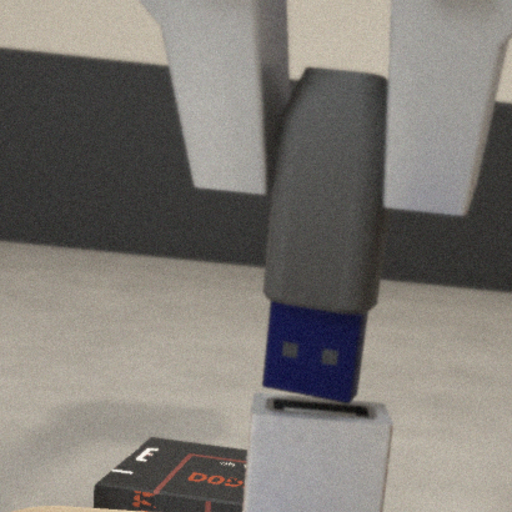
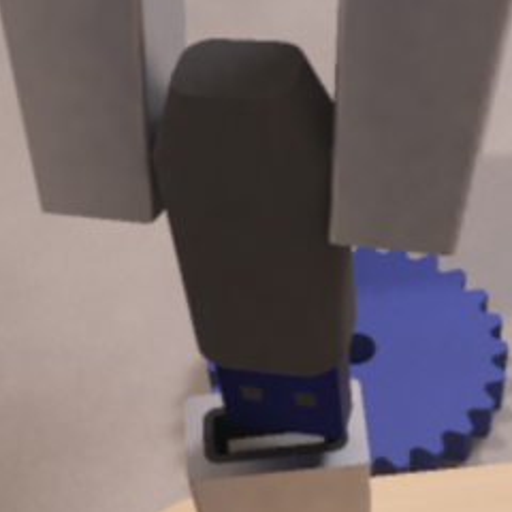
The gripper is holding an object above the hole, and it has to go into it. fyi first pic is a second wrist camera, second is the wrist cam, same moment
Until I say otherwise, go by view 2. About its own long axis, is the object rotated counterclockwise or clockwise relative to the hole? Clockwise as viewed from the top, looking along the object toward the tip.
Clockwise

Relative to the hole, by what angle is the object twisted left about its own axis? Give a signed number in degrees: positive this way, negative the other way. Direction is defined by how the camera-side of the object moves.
18

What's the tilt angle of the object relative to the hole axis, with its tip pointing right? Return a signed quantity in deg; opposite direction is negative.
1

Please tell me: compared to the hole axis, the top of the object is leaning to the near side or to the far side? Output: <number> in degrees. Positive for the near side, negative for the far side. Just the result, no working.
-3

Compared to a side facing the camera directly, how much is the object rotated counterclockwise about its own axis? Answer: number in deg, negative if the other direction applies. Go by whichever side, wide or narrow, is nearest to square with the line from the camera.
-20
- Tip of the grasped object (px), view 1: (309, 391)
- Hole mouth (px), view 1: (321, 408)
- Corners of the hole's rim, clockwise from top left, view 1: (273, 399), (366, 406), (370, 417), (272, 409)
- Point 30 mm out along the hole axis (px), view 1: (344, 175)
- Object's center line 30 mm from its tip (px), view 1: (337, 156)
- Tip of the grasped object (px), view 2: (289, 416)
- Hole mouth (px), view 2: (274, 429)
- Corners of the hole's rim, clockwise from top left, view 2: (211, 415), (334, 402), (339, 443), (213, 456)
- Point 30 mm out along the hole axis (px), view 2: (241, 206)
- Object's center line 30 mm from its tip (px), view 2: (253, 174)
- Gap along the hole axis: 0.21 cm
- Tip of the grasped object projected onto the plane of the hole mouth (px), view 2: (291, 429)
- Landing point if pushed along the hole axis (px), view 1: (308, 406)
